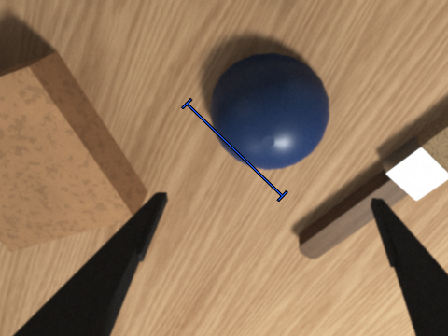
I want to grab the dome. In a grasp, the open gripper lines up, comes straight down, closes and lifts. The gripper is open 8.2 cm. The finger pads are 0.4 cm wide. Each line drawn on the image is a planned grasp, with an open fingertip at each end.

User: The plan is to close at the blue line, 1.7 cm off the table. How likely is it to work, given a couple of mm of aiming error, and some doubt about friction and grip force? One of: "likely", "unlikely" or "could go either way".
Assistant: unlikely
